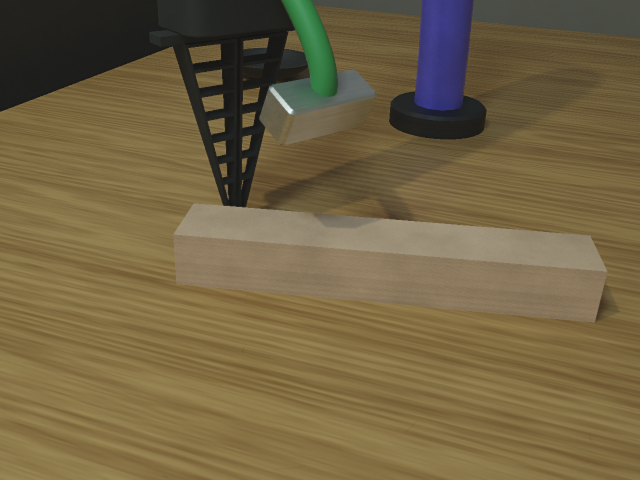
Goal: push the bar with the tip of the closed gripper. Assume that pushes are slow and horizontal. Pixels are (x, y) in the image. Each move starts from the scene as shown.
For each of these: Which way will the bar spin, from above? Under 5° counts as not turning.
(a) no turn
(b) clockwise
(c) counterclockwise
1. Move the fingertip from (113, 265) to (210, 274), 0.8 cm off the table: a
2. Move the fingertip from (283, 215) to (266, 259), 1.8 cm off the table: c
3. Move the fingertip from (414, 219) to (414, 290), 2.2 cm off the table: b
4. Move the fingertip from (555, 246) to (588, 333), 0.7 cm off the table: b
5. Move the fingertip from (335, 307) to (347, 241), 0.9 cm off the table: b
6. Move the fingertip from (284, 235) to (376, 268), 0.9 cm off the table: c
